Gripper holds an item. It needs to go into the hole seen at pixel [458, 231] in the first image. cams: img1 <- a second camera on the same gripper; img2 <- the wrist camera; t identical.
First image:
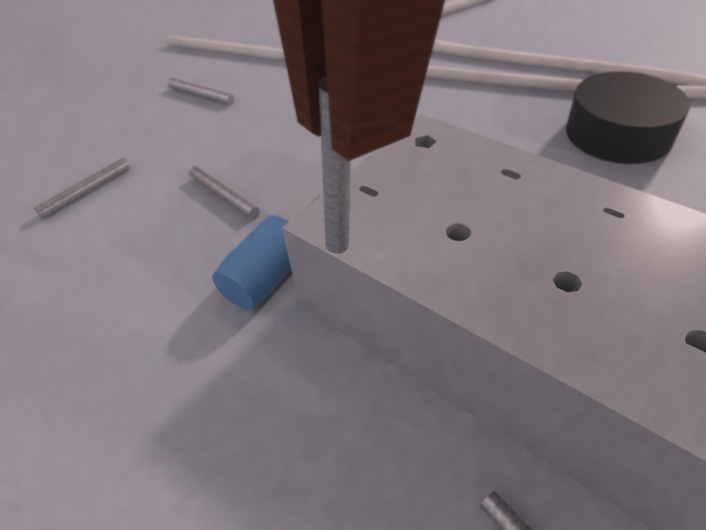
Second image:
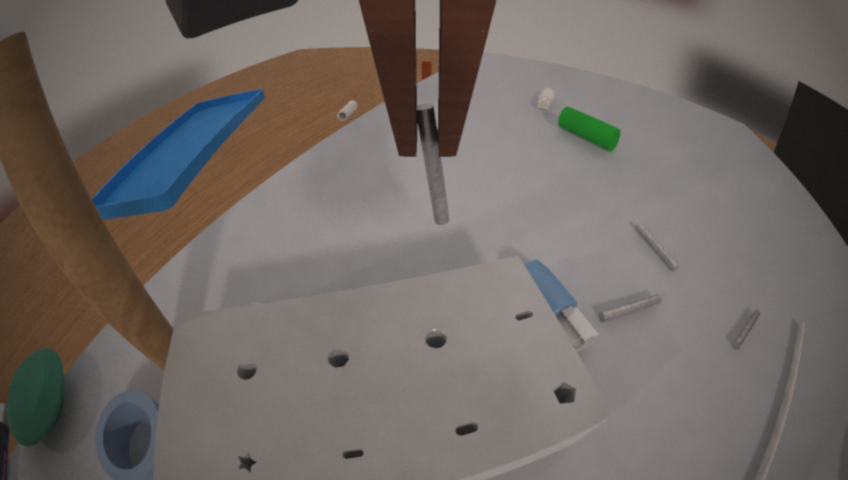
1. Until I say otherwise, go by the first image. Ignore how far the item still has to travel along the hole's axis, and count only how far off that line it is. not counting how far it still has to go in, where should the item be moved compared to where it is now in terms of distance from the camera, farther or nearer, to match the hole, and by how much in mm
farther, 19 mm

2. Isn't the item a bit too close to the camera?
Yes
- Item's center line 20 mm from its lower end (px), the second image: [432, 160]
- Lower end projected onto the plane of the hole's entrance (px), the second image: [440, 255]
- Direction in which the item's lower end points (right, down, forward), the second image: [0.14, 0.76, 0.64]
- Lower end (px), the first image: [337, 244]
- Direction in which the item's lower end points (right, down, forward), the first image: [-0.02, 0.58, 0.81]
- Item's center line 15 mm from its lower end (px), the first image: [336, 188]
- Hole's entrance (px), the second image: [435, 338]
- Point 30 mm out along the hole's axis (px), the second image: [438, 258]

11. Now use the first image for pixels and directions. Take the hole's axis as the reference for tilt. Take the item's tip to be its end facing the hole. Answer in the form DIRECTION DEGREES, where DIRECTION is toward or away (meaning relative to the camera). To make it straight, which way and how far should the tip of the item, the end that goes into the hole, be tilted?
toward 6
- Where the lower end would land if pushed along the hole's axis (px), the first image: [343, 293]
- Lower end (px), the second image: [441, 220]

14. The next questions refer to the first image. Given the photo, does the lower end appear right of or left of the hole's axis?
Left

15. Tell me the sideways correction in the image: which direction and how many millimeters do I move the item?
Right, 25 mm
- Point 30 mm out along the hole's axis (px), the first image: [471, 116]
